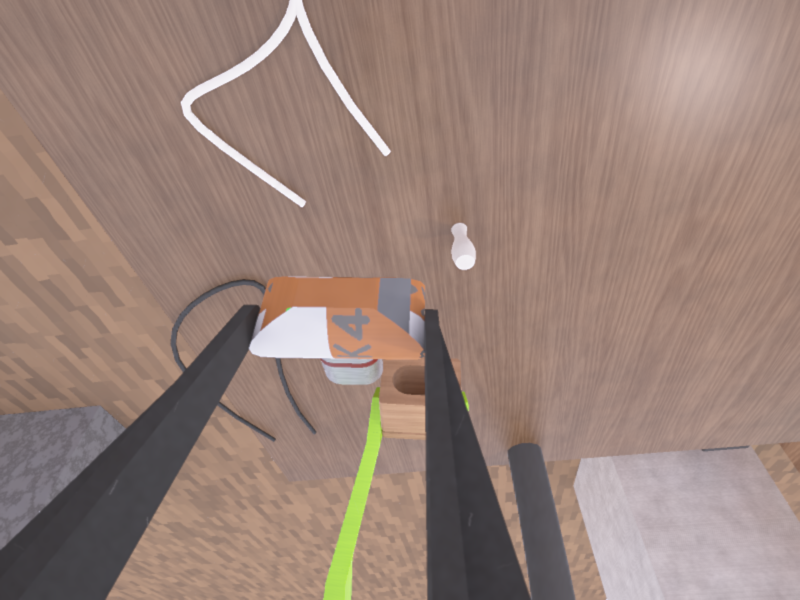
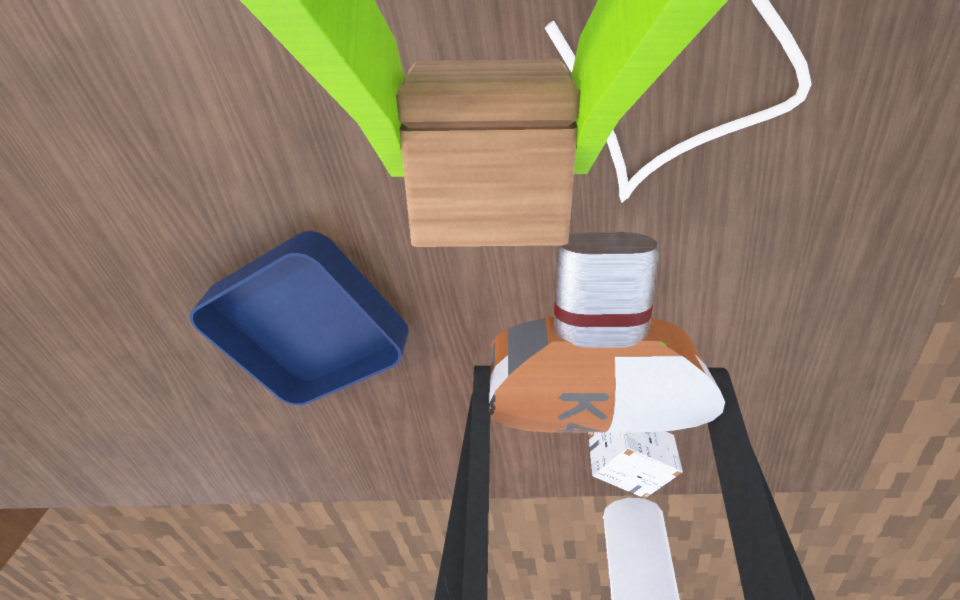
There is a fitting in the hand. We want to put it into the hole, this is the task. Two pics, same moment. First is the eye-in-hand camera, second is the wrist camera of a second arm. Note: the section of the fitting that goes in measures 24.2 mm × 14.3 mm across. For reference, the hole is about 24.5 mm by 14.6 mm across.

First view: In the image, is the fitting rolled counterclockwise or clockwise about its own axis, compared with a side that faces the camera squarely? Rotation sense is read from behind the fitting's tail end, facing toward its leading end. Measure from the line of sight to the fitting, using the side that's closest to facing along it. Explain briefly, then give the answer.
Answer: Across its leading end, its midline runs from (327, 368) to (381, 370)
Square to the camera, that would run from (327, 376) to (380, 362)
So it's rolled about 18° clockwise
Final answer: Clockwise

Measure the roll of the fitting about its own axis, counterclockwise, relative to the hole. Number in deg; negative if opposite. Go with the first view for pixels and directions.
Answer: 1

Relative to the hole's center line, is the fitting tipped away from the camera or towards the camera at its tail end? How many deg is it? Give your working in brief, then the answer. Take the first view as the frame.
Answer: If it were straight, the fitting would be seen about 34° from end-on
It's seen about 28° from end-on
Its tail end leans 34 - 28 = 6° towards the camera, so its leading end points away from the camera
Final answer: Towards, 6°

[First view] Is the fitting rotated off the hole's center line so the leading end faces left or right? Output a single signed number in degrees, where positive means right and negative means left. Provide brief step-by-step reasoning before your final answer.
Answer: Leading end at (354, 369)
50 mm back along its center line: (336, 298)
If it were straight, that would be at (341, 285)
The difference has a component of 4.7 px left
At about 3.04 px/mm, that's 4.7 / 3.04 = 1.5 mm
Its tail end leans asin(1.5 / 50) = 2° that way, so its leading end points right
Final answer: 2

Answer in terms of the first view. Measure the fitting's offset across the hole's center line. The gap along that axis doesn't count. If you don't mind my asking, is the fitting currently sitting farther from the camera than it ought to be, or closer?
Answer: farther

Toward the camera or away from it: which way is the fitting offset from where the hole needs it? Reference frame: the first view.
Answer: Away
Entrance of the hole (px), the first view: (421, 380)
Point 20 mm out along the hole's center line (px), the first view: (422, 352)
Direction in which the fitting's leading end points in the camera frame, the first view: [0.02, 0.60, 0.80]
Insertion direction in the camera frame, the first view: [0.00, 0.68, 0.73]
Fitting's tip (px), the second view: (607, 242)
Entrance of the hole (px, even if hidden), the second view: (489, 221)
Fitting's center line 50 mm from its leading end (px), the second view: (594, 409)
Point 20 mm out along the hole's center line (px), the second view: (490, 292)
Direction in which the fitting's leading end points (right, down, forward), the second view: [-0.03, -0.89, -0.46]
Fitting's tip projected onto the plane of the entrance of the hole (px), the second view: (610, 220)
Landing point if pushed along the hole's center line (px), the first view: (355, 377)

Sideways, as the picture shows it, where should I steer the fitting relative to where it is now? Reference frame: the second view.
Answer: Further left

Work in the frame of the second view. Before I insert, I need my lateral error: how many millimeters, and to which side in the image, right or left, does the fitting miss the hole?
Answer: 27.8 mm, right
